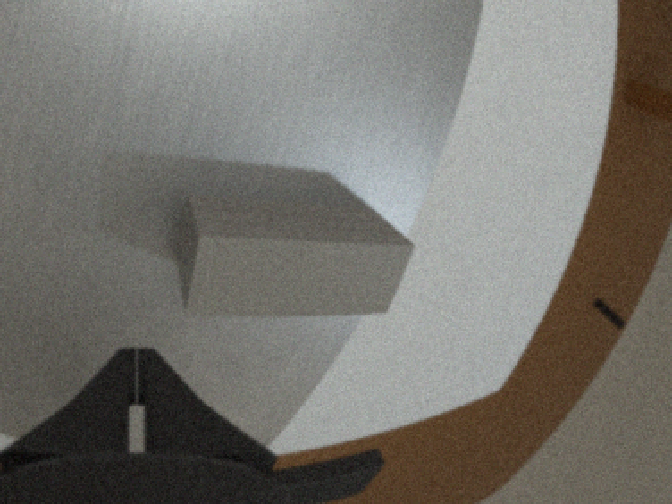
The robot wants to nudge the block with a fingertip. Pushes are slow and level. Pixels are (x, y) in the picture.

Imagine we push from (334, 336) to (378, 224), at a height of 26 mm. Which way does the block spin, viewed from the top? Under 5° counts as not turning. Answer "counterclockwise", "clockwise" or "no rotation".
counterclockwise
